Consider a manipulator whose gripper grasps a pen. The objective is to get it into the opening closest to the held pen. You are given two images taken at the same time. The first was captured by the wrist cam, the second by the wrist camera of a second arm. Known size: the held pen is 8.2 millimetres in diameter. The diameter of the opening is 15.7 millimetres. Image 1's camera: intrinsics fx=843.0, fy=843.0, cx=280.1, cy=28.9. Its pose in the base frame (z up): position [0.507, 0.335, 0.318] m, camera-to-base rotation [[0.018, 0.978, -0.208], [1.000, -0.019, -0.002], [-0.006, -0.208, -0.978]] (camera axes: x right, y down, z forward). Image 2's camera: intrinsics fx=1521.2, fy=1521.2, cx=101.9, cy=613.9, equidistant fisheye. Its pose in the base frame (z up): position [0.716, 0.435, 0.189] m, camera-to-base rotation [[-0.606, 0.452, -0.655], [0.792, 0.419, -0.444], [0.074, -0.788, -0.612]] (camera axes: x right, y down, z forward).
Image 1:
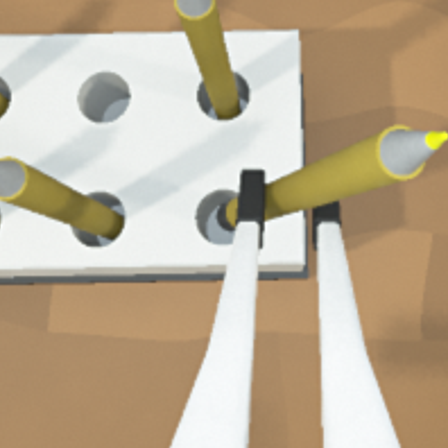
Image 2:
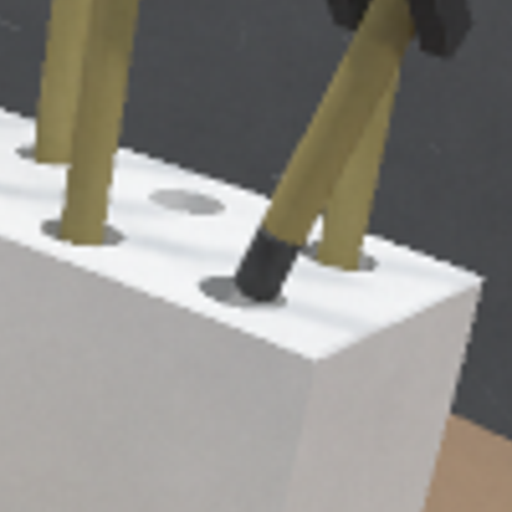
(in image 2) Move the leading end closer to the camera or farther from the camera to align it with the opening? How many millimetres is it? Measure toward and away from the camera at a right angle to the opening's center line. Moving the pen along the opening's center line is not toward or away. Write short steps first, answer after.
Leading end at (253, 291), opening at (242, 292)
Gap along the axis ≈ 1.0 mm
Pushed straight in, it lands at (252, 296)
Its miss has a component of 2.0 px closer to the camera
Scale that way ≈ 1.97 px/mm
Offset = 2.0 / 1.97 = 1.0 mm
=> farther, 1.0 mm

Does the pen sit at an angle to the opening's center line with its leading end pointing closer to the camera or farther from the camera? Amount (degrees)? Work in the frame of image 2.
farther, 9°

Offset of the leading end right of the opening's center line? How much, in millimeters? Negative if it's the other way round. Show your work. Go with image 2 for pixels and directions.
Leading end at (253, 291), opening at (242, 292)
Gap along the axis ≈ 1.0 mm
Pushed straight in, it lands at (252, 296)
Its miss has a component of 10.3 px right
Scale that way ≈ 5.85 px/mm
Offset = 10.3 / 5.85 = 1.8 mm
=> +1.8

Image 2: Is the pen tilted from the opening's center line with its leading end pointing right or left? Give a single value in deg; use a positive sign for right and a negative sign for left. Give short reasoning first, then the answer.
Leading end at (253, 291)
50 mm back along its center line: (380, 42)
If it were straight, that would be at (306, 6)
The difference has a component of 78.1 px right
At about 6.37 px/mm, that's 78.1 / 6.37 = 12.3 mm
Its back end leans asin(12.3 / 50) = 14° that way, so its leading end points left
=> -14
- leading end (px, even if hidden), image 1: (230, 216)
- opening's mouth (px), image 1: (223, 216)
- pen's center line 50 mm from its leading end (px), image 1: (280, 197)
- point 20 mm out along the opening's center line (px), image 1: (217, 209)
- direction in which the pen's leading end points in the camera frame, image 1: [-0.28, 0.29, 0.92]
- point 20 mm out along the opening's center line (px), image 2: (262, 183)
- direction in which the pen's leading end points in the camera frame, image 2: [-0.35, 0.67, 0.65]
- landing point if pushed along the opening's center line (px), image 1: (230, 216)

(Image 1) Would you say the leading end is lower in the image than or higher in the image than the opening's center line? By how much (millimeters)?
0.0 mm
